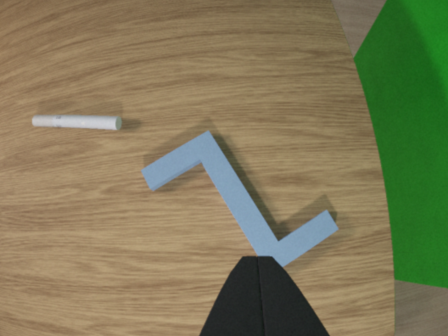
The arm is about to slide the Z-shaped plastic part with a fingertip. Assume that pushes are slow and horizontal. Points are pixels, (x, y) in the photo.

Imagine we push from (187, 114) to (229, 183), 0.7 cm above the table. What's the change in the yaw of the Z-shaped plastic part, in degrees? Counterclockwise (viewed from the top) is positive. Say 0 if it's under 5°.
0
